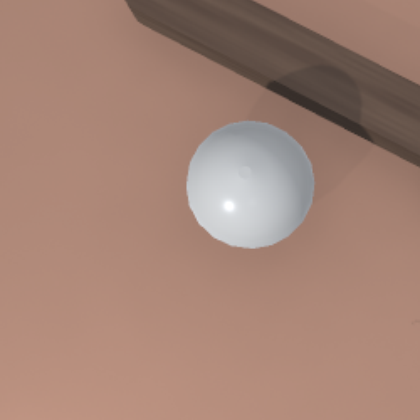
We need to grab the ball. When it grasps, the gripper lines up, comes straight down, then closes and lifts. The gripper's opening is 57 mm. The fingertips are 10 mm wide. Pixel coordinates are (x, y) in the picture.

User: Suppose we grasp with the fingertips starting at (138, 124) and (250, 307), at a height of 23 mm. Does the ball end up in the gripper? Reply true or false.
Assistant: false
